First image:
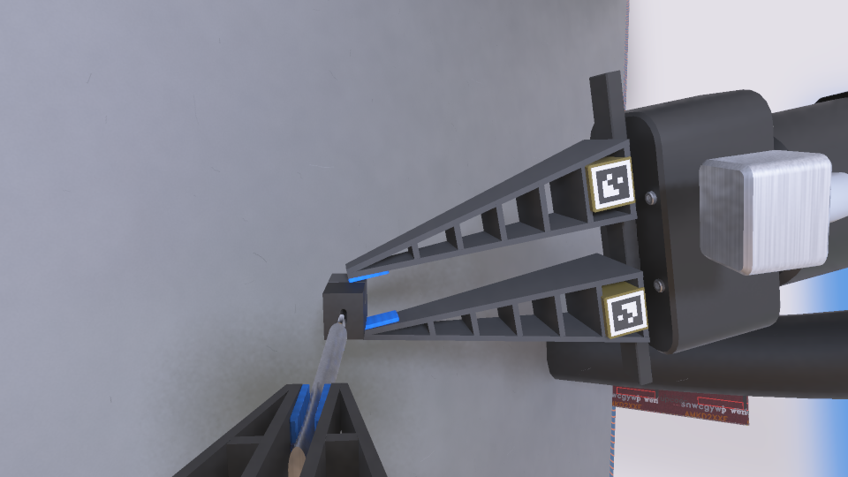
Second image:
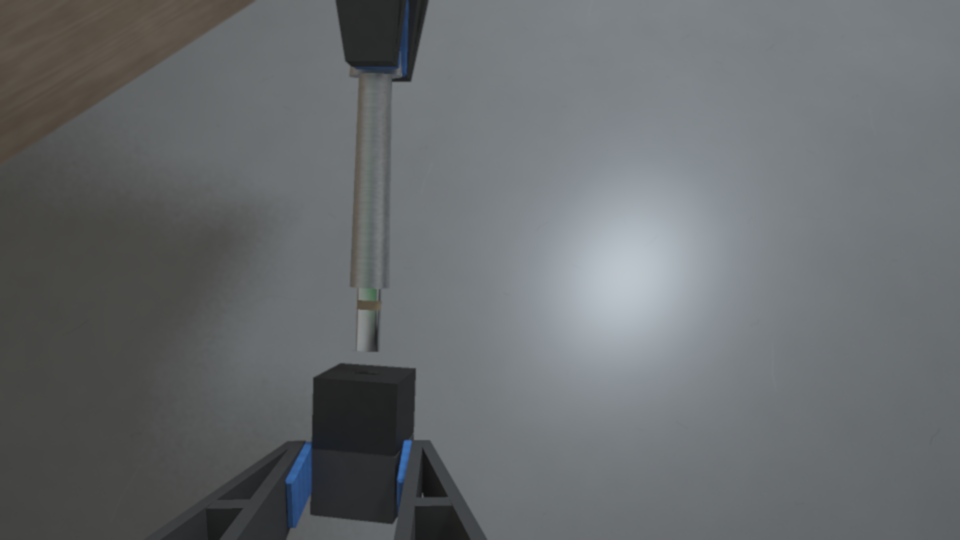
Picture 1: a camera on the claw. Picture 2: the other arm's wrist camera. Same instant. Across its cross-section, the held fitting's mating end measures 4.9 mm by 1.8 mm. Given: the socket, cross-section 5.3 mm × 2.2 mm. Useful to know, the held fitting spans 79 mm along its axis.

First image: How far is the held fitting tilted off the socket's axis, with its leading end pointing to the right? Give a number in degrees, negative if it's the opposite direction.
0

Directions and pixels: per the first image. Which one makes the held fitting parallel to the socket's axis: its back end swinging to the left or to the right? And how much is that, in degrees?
0 degrees

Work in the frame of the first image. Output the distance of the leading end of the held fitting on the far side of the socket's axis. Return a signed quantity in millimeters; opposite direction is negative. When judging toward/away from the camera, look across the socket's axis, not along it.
0.0

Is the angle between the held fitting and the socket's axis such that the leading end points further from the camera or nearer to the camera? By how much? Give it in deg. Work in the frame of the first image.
0 degrees
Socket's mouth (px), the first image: (343, 316)
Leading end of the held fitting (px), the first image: (342, 321)
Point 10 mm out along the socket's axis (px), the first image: (340, 327)
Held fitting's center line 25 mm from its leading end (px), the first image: (333, 351)
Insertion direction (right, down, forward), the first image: [-0.06, -0.18, 0.98]
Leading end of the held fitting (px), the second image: (367, 350)
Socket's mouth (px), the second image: (367, 372)
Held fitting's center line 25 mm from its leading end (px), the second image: (371, 225)
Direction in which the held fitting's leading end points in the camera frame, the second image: [-0.04, 1.00, 0.05]
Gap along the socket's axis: 4.4 mm
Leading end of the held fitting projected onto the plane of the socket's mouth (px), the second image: (367, 372)
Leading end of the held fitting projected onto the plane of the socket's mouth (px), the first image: (343, 316)
